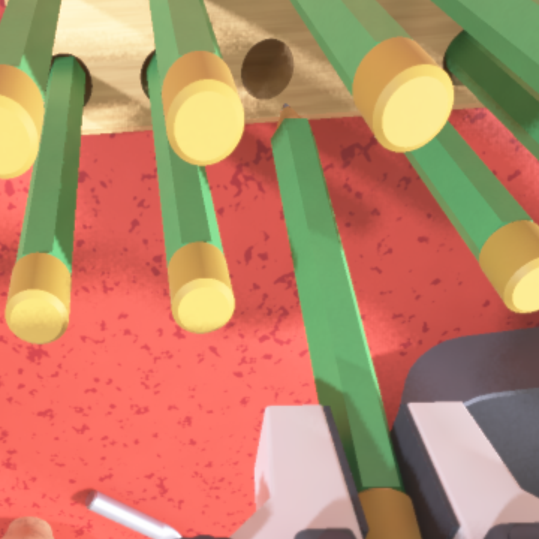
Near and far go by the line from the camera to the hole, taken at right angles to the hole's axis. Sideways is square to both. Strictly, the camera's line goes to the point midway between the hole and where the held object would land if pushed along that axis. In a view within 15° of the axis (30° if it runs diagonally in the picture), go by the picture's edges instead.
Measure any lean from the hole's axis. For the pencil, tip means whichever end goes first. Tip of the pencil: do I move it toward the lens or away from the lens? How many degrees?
Away from the lens, 3.0°
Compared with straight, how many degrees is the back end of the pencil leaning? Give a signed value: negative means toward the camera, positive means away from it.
+3.0°
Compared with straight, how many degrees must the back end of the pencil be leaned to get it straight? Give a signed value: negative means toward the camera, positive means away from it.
-3.0°
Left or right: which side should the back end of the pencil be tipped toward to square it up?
Right
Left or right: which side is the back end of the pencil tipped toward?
Left
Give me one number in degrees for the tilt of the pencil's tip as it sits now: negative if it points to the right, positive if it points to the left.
-5.4°
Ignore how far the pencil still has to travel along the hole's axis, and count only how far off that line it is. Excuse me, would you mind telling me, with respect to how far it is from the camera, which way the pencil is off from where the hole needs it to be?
Too far from the camera
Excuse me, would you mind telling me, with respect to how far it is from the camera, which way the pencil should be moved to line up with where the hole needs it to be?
Nearer the camera
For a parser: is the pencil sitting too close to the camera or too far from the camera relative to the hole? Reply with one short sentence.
It is too far from the camera.
